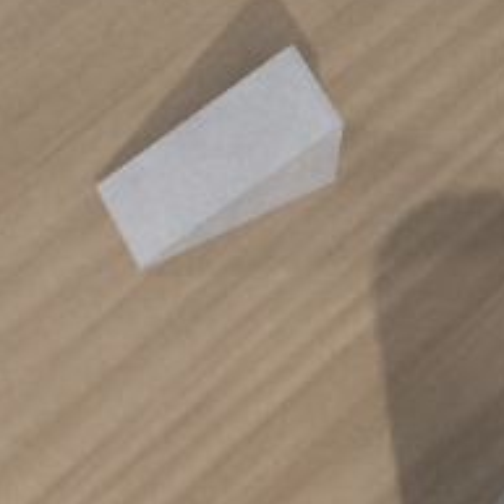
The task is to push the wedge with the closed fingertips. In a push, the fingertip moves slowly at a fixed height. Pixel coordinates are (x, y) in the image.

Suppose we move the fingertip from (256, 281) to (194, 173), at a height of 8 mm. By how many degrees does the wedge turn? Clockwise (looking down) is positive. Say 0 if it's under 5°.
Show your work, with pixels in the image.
In the image, it goes mostly up.
The center of mass is at (243, 154). Projected to the push's height, it's at (243, 159).
The push's line passes left of the center of mass.
Pushing up, left of the center of mass, turns it clockwise.
Answer: 31
